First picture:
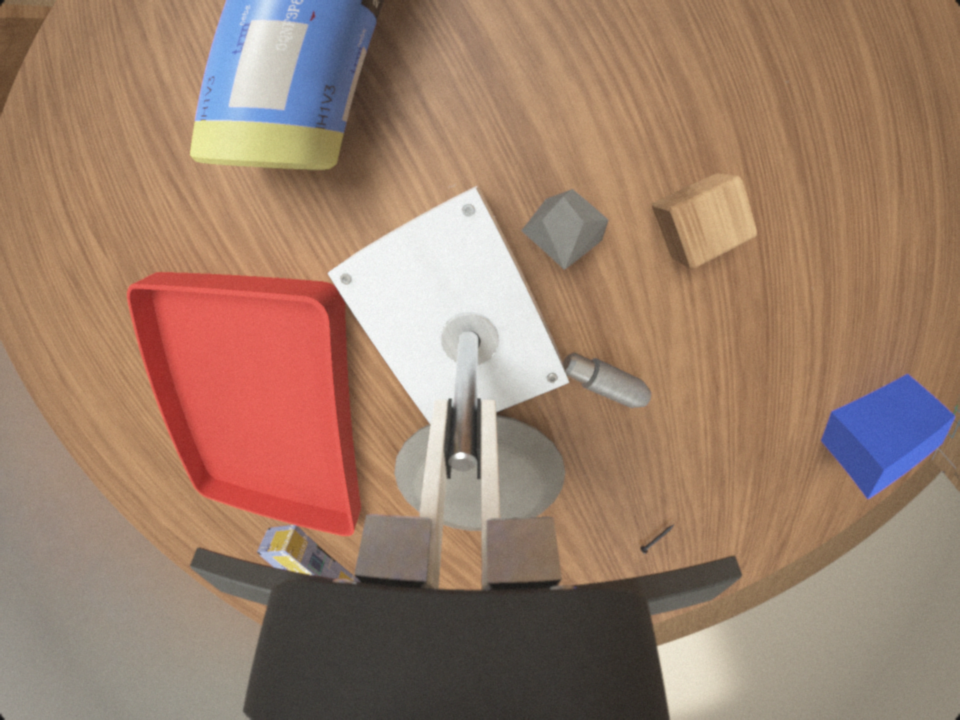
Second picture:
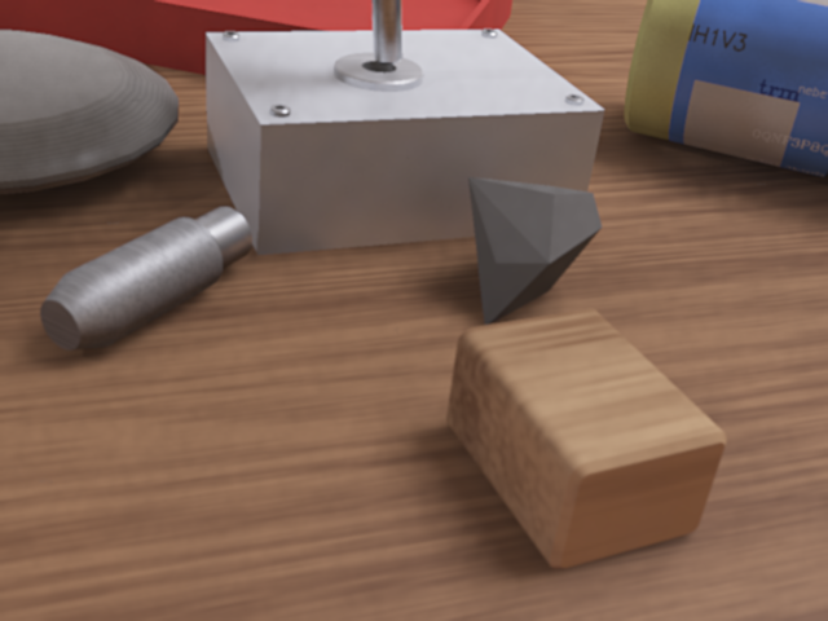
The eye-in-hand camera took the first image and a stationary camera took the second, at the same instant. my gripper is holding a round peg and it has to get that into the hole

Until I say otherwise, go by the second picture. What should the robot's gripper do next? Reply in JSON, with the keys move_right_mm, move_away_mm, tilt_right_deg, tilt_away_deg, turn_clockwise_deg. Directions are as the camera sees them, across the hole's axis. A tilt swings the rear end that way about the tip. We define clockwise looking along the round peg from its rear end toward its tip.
{"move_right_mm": -2.1, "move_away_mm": 0.0, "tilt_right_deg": 7, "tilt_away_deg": 0, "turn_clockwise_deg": 0}
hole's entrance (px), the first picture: x=469, y=341
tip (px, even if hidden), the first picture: x=468, y=338
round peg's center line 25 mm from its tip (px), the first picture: x=466, y=380
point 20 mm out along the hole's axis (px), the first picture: x=466, y=367
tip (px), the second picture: x=388, y=60
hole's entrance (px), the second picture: x=379, y=66
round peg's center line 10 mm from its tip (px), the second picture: x=387, y=19
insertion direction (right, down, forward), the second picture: [-0.10, 0.84, 0.53]
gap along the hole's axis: 2 mm
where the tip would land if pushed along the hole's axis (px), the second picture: x=387, y=67
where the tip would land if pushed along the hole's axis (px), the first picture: x=468, y=336
